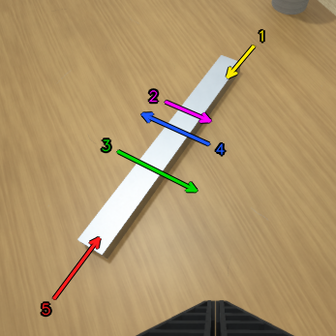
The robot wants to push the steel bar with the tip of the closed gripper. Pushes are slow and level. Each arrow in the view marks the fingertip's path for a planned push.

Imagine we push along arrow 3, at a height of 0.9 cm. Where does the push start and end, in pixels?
From (118, 151) to (195, 190)

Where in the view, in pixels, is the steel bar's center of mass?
(173, 140)

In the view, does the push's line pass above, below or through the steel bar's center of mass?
Below it

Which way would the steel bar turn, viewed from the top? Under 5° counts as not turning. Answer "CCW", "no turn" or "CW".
CCW
